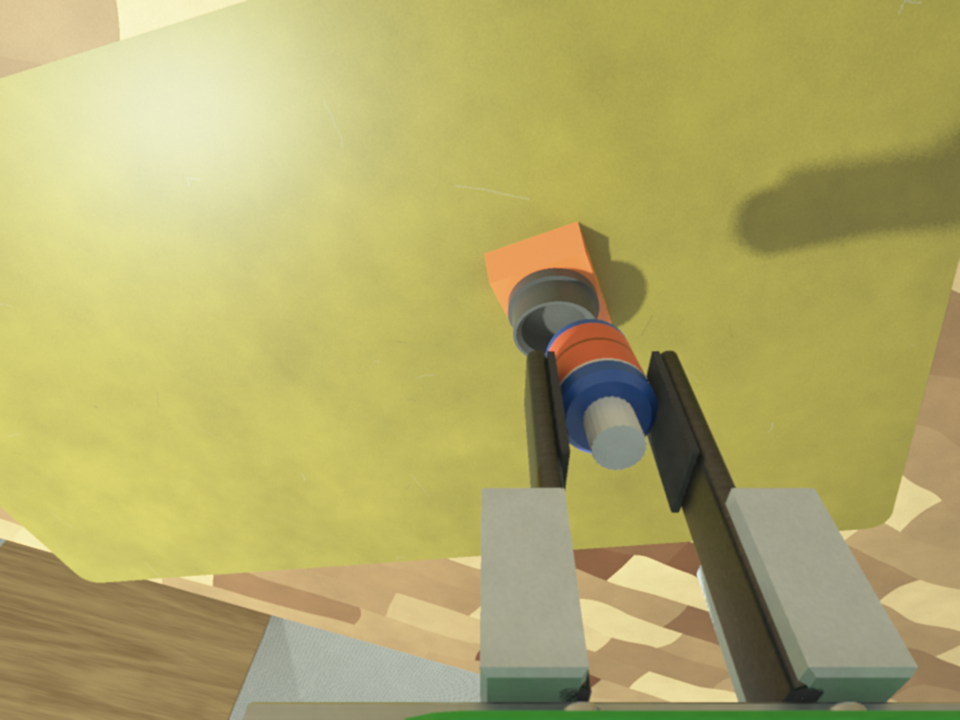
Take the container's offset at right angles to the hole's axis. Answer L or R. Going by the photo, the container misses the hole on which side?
R
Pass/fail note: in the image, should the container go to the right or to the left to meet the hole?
To the left
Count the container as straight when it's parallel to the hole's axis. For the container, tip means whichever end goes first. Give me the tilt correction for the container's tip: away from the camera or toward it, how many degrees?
Toward the camera, 19°
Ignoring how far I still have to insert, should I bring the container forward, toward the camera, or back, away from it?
I should bring it back.
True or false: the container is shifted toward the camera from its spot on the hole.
True
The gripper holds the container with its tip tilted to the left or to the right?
The tip is tilted to the left.
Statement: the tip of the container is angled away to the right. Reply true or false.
false
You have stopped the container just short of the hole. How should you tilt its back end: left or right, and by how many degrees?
Left, 4°
